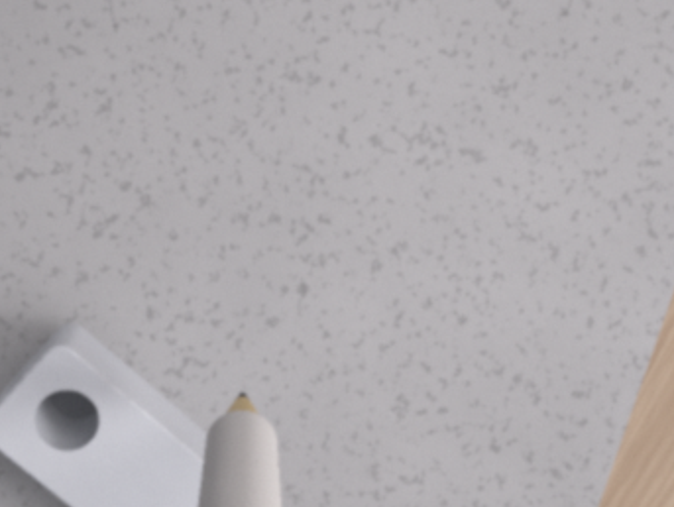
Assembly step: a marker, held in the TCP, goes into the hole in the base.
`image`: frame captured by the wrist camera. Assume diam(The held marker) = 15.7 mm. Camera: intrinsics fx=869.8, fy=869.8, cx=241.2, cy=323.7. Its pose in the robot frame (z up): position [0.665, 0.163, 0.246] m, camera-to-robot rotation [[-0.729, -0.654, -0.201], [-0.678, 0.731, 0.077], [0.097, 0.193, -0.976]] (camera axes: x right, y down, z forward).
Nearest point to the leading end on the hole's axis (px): [65, 426]
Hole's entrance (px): [67, 420]

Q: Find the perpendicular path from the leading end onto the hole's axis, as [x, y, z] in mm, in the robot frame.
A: [27.7, 35.4, 0.0]

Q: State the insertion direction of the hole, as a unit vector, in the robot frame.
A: [0.00, 0.00, -1.00]
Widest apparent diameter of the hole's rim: 65 px
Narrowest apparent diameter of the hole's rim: 61 px
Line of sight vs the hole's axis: 18°
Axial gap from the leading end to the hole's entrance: 5 mm

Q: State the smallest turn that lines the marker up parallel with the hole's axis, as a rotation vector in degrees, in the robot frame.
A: [8, -1, 0]

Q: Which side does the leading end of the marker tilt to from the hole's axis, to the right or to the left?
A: Right

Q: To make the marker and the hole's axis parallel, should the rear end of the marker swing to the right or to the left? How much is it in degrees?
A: 6° right

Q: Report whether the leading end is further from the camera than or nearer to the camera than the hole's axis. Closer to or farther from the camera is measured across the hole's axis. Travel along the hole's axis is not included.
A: Nearer

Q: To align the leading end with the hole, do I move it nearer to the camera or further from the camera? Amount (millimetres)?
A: 8 mm further
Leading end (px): [242, 394]

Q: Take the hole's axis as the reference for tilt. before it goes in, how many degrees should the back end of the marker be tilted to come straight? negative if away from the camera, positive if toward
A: +6°
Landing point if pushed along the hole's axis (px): [240, 389]
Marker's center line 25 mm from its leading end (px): [241, 435]

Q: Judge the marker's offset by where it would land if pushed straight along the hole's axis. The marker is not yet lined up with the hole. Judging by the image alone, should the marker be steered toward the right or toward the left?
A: Toward the left
